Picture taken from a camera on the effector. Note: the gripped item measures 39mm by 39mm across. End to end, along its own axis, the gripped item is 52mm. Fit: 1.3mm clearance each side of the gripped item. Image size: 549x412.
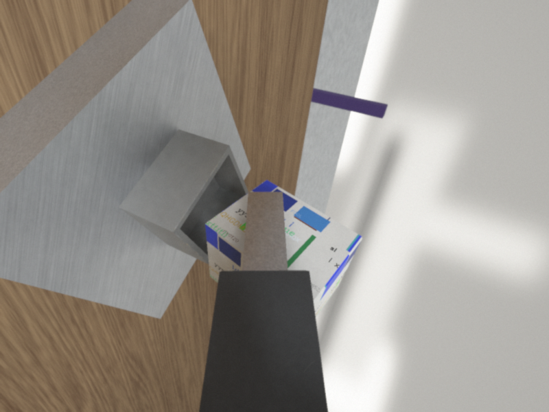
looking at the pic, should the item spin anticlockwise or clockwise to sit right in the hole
anticlockwise

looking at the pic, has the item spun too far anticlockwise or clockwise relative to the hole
clockwise

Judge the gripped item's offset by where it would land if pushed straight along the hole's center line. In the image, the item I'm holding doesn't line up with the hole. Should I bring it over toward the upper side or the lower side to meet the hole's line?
upper

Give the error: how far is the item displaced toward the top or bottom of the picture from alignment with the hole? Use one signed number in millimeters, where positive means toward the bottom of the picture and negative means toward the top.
+4.8 mm

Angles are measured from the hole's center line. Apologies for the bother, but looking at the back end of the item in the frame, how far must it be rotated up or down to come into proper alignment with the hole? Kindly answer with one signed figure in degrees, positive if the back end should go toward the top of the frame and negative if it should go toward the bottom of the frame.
+11°

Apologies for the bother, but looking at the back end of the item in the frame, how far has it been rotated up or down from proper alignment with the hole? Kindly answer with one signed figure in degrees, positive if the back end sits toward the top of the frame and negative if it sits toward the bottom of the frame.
-11°

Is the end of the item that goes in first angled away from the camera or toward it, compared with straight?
away

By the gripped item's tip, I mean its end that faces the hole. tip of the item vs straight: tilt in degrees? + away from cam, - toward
+4°

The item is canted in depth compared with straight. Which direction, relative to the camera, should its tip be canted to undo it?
Toward the camera
